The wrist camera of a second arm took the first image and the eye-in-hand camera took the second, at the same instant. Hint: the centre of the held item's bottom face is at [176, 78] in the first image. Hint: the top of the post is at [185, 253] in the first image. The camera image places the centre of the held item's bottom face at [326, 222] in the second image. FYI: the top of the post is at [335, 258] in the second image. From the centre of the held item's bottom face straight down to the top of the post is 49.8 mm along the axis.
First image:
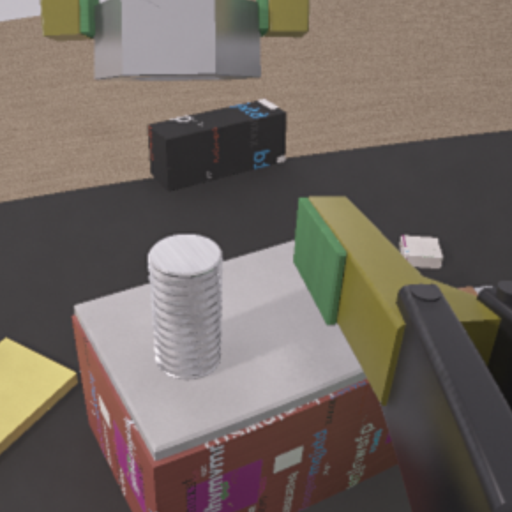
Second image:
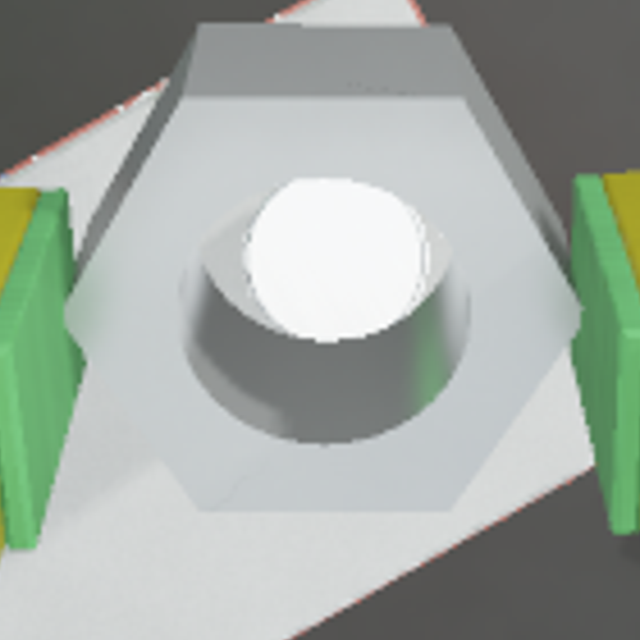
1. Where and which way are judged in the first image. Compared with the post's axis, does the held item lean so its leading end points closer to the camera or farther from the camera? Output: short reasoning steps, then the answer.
If it were straight, the held item would be seen about 71° from end-on
It's seen about 92° from end-on
Its back end leans 92 - 71 = 21° farther from the camera, so its leading end points closer to the camera
Answer: Closer

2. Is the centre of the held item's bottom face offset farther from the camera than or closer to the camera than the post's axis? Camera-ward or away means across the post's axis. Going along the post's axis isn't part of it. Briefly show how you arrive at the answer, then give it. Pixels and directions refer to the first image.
Leading end at [176, 78], post at [185, 253]
Gap along the axis ≈ 49.8 mm
Pushed straight on, it lands at [184, 263]
Its miss has a component of 10.5 px closer to the camera
Scale that way ≈ 2.18 px/mm
Offset = 10.5 / 2.18 = 4.8 mm
Answer: Closer
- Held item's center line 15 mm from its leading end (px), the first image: [175, 11]
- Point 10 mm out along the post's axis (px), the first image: [184, 220]
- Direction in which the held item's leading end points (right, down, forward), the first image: [0.02, 0.97, 0.23]
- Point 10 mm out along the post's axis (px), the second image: [333, 262]
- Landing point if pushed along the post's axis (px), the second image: [333, 212]
